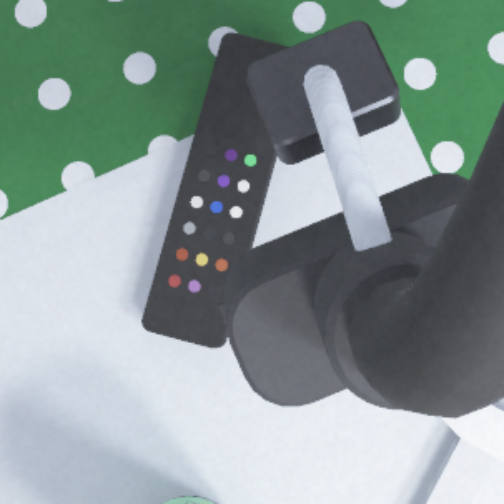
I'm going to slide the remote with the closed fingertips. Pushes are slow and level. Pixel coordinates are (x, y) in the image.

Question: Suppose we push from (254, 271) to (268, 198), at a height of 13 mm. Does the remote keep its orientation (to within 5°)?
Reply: Yes
